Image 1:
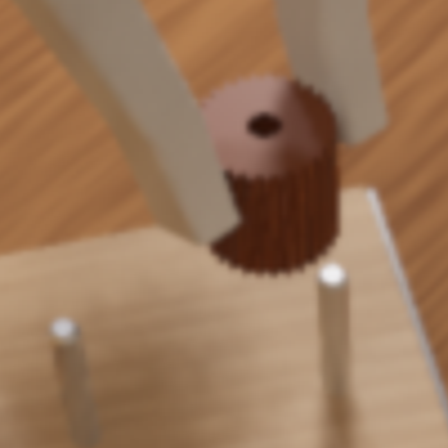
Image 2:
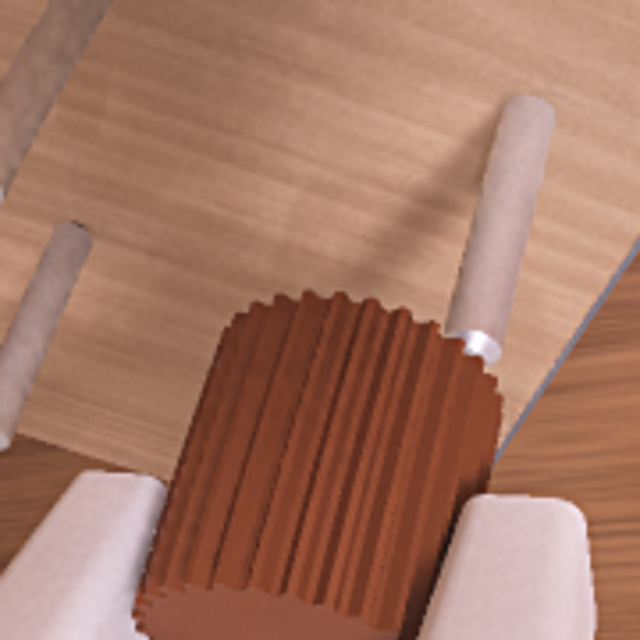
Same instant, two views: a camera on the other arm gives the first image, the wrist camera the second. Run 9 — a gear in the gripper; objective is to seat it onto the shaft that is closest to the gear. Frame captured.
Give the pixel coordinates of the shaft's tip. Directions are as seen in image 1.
(332, 274)
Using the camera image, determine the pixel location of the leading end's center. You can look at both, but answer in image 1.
(271, 225)
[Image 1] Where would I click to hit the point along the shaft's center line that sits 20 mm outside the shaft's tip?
(328, 192)
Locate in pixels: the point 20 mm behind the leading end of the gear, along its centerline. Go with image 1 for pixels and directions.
(265, 140)
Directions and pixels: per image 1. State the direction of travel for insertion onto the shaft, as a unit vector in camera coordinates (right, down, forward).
[-0.02, 0.60, 0.80]
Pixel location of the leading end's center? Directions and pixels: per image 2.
(359, 383)
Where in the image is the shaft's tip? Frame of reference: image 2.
(468, 359)
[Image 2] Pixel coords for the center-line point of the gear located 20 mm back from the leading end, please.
(298, 616)
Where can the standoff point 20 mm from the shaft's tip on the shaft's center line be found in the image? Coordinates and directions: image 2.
(421, 567)
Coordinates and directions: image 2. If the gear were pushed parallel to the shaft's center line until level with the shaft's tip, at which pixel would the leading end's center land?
(385, 293)
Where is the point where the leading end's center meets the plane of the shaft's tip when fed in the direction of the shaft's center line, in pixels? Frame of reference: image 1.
(274, 261)
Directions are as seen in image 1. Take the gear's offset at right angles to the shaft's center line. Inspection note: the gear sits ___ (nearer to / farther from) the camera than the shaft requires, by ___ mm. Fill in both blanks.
Farther from, 3.5 mm
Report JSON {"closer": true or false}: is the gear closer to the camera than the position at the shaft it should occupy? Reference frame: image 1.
{"closer": false}
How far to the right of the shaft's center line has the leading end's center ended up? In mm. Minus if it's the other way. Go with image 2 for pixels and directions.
-8.1
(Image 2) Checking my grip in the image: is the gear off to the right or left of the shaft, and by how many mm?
Left, 8.1 mm
